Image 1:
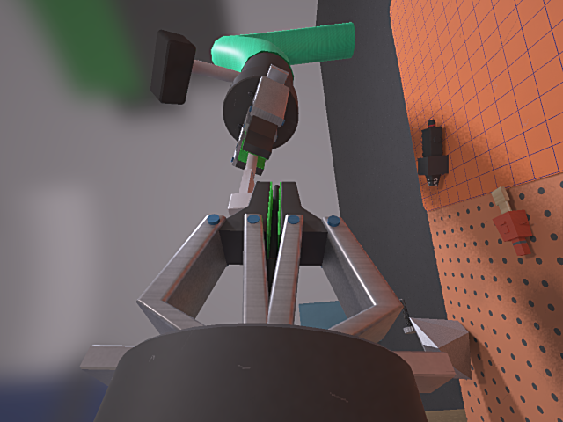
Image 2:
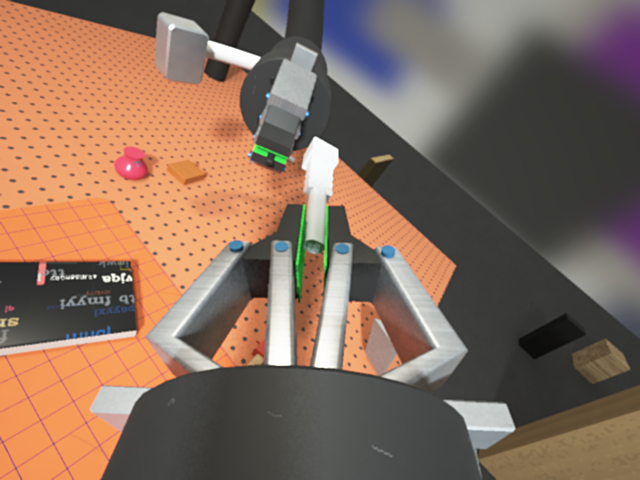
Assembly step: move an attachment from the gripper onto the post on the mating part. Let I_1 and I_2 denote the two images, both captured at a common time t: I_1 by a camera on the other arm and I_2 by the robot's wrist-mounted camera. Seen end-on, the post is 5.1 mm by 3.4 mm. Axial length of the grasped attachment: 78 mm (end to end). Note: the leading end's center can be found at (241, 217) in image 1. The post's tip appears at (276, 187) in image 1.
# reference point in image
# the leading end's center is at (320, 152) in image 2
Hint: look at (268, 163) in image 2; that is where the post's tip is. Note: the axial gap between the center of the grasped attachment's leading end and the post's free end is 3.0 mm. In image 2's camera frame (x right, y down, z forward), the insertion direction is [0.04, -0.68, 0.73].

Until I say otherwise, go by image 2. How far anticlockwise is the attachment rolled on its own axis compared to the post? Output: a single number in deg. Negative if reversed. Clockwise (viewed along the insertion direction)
-5
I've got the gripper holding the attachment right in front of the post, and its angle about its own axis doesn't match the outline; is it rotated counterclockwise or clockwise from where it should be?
It's rotated 5° clockwise from where it should be.
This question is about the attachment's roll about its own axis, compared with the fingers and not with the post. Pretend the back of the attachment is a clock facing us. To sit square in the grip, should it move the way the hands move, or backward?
It should move backward, 29°.
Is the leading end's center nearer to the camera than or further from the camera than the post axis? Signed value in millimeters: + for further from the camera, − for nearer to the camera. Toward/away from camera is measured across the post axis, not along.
-16.1
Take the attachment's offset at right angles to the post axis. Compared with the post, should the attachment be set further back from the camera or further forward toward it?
Further back
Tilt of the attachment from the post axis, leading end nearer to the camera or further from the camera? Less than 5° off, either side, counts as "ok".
ok
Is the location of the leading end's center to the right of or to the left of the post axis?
right
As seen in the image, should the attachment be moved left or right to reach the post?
Left
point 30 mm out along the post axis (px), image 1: (278, 156)
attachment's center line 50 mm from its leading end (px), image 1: (250, 169)
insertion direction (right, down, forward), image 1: [-0.02, 0.68, -0.73]
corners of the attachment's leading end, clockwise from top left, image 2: (314, 136), (338, 149), (326, 168), (303, 156)
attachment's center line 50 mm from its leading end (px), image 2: (317, 204)
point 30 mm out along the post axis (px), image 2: (259, 191)
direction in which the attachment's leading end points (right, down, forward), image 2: [0.04, -0.68, 0.73]
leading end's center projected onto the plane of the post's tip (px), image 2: (320, 150)
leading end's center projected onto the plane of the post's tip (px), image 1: (241, 221)
